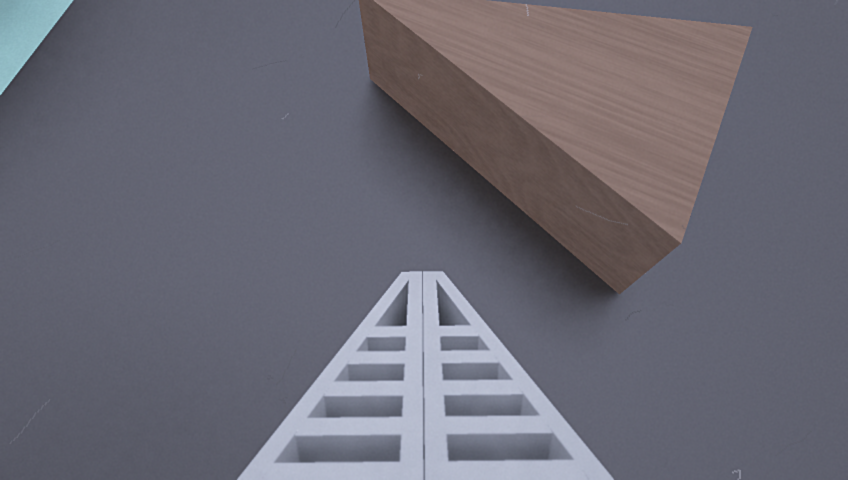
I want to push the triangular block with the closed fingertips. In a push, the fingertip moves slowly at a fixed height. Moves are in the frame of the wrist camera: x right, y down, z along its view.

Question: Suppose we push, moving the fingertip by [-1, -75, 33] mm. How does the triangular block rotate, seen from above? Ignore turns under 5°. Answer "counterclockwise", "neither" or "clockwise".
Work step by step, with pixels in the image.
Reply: The push goes from [422, 292] to [420, 23].
In the image, it goes mostly up.
The center of mass is at [567, 118].
The push's line passes left of the center of mass.
Pushing up, left of the center of mass, turns it clockwise.
Answer: clockwise
